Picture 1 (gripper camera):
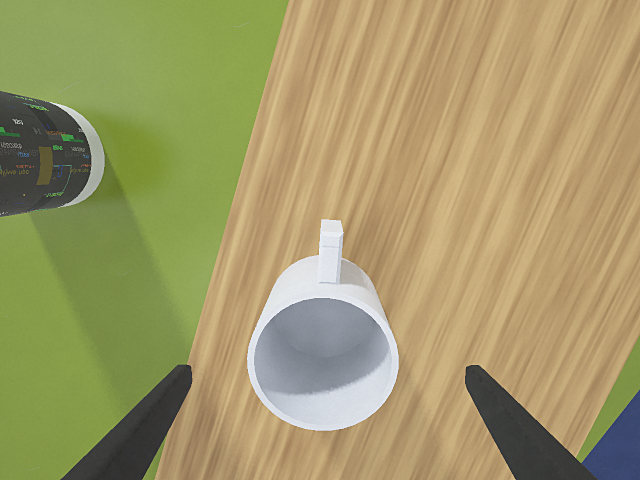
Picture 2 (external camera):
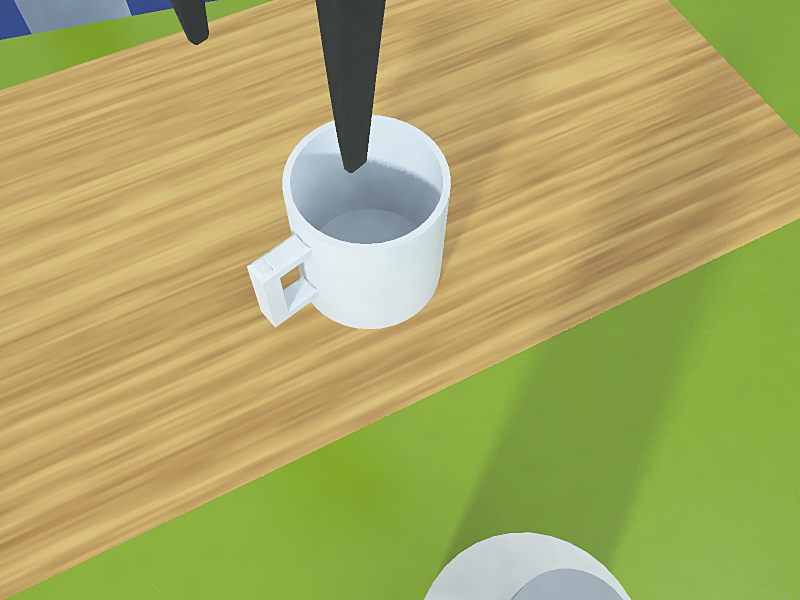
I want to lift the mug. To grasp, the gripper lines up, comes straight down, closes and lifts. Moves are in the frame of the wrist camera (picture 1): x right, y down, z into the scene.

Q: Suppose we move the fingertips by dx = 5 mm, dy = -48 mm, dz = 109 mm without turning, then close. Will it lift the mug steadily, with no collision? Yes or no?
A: Yes

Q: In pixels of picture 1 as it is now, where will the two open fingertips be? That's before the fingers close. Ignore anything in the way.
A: [263, 225] and [403, 224]

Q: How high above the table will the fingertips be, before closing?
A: 44 mm

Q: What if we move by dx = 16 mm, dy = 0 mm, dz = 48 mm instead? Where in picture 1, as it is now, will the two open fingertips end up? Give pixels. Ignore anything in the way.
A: [267, 334] and [460, 334]

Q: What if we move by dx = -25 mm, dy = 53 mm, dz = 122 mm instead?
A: [215, 392] and [348, 393]

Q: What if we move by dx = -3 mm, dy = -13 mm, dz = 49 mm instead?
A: [223, 303] and [414, 303]
